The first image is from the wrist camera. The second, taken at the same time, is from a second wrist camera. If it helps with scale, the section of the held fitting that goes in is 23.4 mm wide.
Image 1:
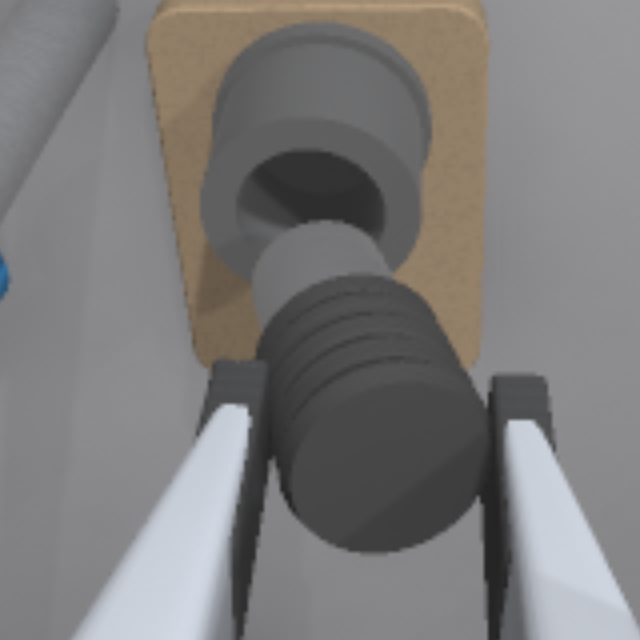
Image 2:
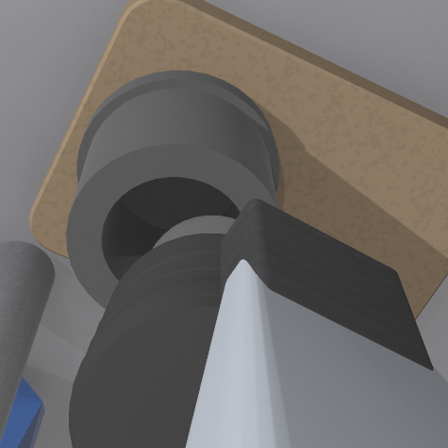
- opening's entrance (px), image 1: (310, 214)
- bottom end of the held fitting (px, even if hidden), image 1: (318, 279)
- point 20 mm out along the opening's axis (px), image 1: (300, 284)
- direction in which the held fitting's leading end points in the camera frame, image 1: [-0.24, -0.39, 0.89]
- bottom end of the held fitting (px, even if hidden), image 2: (212, 281)
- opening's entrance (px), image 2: (174, 242)
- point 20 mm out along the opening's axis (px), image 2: (171, 309)
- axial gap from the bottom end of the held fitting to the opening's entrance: 0.0105 m
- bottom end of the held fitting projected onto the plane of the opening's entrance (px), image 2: (211, 248)
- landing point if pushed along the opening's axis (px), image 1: (322, 243)

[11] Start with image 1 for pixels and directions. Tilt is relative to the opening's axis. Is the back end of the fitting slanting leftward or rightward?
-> It slants rightward.

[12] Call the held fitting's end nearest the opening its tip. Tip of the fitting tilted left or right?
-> Left

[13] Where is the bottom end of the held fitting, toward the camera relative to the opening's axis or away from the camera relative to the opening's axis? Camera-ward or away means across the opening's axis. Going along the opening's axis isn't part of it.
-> away

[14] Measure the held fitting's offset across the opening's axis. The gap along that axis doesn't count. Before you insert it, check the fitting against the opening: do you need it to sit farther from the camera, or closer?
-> Closer

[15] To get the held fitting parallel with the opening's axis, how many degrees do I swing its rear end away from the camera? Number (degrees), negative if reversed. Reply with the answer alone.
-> 12

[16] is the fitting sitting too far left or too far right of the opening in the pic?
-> too far right

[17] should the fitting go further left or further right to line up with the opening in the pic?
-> further left

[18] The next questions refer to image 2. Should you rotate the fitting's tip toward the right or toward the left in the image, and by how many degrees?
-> Toward the left, 2°

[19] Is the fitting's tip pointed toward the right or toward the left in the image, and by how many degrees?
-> Toward the right, 2°
